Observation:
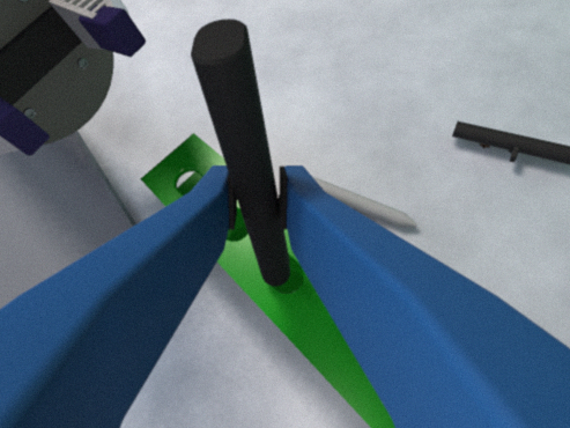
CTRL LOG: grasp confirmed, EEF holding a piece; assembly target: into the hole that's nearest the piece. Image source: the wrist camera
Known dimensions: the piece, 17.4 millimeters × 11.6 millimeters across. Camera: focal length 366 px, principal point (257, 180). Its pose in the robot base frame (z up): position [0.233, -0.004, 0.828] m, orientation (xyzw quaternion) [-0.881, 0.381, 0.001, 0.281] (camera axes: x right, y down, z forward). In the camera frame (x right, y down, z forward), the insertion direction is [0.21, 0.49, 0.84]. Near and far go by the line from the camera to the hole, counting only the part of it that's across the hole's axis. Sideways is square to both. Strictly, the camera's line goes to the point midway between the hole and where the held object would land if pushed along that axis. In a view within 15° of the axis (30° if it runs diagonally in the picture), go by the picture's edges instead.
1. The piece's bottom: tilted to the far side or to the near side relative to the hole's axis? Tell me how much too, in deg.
Near side, 7.2°
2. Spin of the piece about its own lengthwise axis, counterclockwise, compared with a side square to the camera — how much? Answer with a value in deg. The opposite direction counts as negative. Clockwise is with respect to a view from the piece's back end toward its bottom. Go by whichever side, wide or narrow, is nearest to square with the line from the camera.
-10.9
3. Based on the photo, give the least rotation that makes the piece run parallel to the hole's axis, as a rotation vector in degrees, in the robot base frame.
[5, -9, 0]
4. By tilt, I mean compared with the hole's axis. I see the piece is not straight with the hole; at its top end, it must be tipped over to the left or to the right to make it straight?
It must be tipped to the left.
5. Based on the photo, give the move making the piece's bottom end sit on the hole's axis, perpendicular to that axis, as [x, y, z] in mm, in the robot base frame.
[0.9, -1.6, 0.0]
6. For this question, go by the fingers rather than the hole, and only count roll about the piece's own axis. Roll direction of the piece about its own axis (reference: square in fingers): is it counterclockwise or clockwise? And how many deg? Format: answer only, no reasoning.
0.0°
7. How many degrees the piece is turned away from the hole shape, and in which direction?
41.5° clockwise
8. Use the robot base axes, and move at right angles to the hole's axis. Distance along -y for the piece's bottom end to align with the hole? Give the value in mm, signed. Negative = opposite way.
1.6
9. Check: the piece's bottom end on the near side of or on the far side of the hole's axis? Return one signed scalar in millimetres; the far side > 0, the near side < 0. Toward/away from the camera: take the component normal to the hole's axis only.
1.3
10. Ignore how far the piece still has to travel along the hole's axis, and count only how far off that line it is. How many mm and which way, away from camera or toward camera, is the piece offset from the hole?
1.3 mm away from the camera.
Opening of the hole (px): (281, 270)
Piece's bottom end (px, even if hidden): (275, 267)
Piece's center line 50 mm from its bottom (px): (257, 192)
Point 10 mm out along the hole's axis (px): (277, 263)
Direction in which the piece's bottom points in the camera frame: [0.15, 0.64, 0.75]
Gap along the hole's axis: 3.9 mm
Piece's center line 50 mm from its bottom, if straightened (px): (246, 217)
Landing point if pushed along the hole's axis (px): (277, 269)
